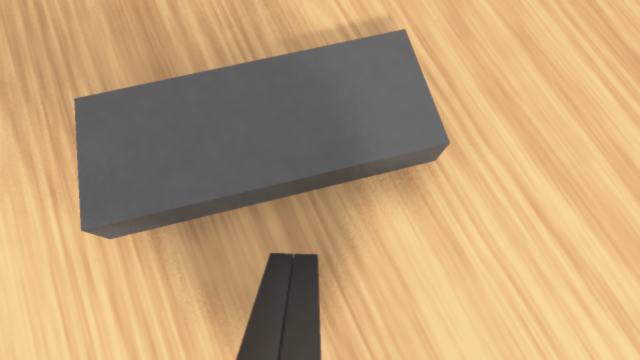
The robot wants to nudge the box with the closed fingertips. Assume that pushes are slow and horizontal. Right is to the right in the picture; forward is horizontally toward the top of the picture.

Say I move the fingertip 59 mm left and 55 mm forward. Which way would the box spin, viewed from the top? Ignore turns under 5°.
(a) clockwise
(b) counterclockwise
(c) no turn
a

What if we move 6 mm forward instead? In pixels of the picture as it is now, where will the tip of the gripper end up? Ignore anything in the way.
(294, 256)

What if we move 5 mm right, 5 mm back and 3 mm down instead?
(307, 286)

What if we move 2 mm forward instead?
(293, 268)

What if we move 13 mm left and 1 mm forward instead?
(258, 271)
